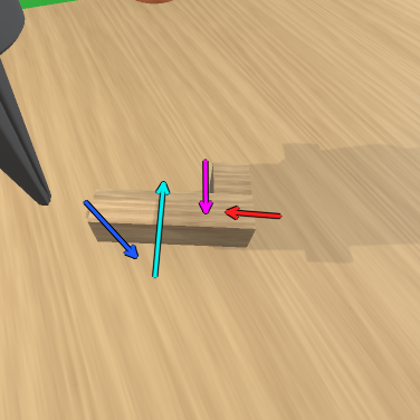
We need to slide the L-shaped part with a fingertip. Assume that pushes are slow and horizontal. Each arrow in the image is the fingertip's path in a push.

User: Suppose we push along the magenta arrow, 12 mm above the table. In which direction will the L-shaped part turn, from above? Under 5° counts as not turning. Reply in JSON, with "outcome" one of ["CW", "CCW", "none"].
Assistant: {"outcome": "CW"}
